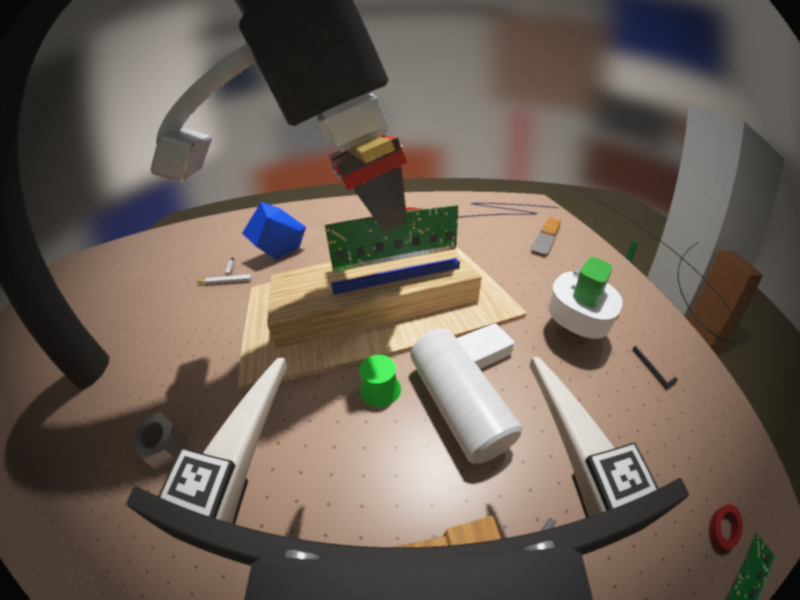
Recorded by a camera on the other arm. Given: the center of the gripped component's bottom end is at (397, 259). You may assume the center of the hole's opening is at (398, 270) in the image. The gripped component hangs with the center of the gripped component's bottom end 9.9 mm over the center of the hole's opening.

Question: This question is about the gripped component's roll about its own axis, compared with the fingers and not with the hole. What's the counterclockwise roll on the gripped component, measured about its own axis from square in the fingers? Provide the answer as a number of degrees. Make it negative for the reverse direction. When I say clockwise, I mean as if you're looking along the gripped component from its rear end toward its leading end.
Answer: 0
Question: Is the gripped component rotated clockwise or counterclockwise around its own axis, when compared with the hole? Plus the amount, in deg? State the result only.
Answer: 0°
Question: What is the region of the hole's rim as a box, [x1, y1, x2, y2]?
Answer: [336, 259, 454, 284]
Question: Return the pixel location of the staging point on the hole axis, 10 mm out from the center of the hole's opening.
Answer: (397, 259)
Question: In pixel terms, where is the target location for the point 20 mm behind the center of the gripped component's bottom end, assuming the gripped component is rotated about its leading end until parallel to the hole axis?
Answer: (396, 235)
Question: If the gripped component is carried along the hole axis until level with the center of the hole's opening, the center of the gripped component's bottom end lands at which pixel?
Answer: (398, 270)
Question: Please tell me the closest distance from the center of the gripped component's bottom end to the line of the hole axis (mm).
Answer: 0 mm
